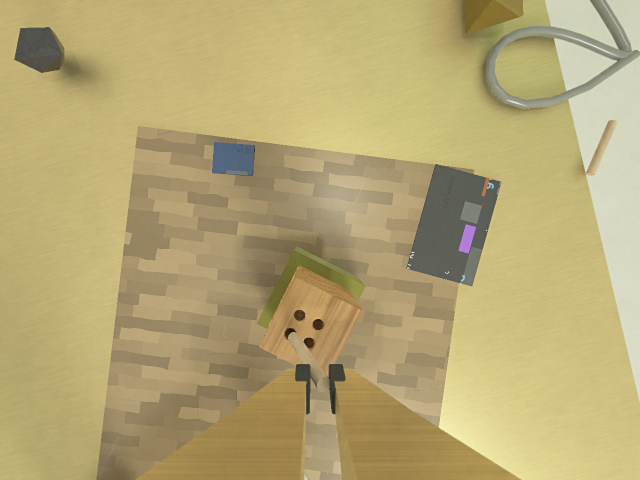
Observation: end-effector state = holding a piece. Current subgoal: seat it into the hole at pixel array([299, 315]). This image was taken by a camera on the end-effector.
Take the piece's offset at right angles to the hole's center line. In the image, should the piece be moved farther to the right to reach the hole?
Yes
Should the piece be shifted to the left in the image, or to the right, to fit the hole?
It should be shifted to the right.
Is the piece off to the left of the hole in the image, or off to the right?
It's off to the left.
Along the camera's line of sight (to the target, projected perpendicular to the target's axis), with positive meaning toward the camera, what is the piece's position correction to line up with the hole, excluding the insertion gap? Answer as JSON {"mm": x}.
{"mm": 11.2}
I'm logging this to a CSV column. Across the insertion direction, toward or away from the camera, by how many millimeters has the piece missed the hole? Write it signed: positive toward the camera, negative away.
-11.2
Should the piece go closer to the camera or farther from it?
Closer
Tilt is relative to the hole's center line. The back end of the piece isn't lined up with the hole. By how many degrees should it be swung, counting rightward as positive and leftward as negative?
-18°
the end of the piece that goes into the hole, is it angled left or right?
left
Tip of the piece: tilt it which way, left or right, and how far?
18° to the right
